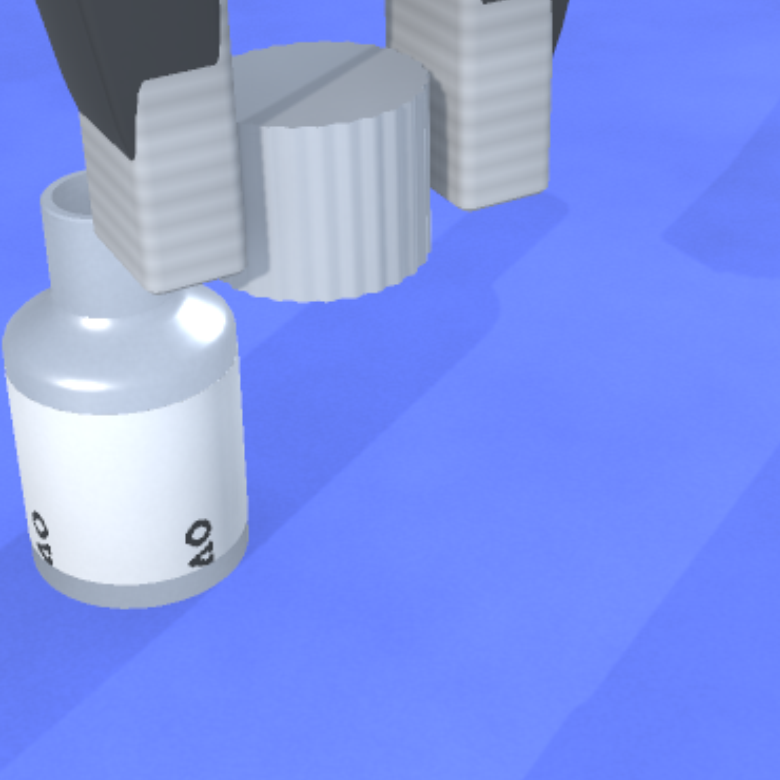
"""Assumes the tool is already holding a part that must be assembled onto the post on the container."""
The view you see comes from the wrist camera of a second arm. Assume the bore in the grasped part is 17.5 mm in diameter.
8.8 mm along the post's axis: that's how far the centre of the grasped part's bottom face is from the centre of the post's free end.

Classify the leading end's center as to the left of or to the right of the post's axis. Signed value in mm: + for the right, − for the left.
22.6

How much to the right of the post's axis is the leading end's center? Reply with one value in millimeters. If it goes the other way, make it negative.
22.6

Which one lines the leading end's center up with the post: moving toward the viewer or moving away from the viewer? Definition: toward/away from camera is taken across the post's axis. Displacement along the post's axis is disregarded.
away

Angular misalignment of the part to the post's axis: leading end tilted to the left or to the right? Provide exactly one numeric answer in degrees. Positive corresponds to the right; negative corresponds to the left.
1

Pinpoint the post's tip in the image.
(104, 192)

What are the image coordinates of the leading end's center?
(318, 249)

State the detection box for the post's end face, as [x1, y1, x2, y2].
[39, 165, 168, 220]

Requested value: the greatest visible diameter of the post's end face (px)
130 px

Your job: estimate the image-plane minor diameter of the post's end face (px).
54 px

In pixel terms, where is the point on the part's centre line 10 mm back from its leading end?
(313, 154)

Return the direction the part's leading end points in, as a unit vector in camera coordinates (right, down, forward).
[0.08, 0.85, 0.52]

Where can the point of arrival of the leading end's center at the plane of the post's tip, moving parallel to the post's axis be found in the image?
(320, 326)

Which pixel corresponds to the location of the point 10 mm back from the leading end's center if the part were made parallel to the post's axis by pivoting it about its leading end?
(315, 155)
